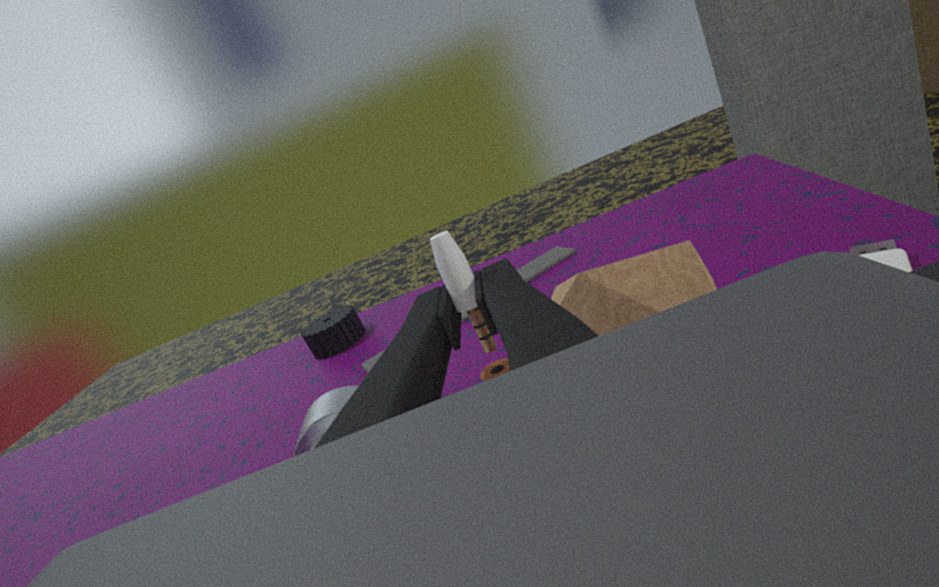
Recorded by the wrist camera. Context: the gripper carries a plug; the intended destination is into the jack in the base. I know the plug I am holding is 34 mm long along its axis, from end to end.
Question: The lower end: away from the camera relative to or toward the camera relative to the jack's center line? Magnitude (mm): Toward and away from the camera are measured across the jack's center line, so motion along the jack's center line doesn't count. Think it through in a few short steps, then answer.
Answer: Lower end at (491,350), jack at (497,369)
Gap along the axis ≈ 4.6 mm
Pushed straight in, it lands at (498,364)
Its miss has a component of 4.0 px away from the camera
Scale that way ≈ 1.72 px/mm
Offset = 4.0 / 1.72 = 2.3 mm
Final answer: Away, 2.3 mm
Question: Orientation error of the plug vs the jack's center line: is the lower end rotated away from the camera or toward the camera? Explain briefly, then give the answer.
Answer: Lower end at (491,350)
30 mm back along its center line: (445,249)
If it were straight, that would be at (444,252)
The difference has a component of 1.7 px away from the camera
At about 0.97 px/mm, that's 1.7 / 0.97 = 1.8 mm
Its top leans asin(1.8 / 30) = 3° that way, so its lower end points toward the camera
Final answer: Toward
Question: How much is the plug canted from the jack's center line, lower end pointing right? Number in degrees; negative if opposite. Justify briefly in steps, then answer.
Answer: Lower end at (491,350)
30 mm back along its center line: (445,249)
If it were straight, that would be at (444,252)
The difference has a component of 2.0 px right
At about 3.97 px/mm, that's 2.0 / 3.97 = 0.5 mm
Its top leans asin(0.5 / 30) = 1° that way, so its lower end points left
Final answer: -1
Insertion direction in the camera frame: [0.41, 0.86, 0.31]
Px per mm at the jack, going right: 3.8
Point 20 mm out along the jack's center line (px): (466,305)
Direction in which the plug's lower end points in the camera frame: [0.40, 0.88, 0.26]
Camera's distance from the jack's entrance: 15.0 cm
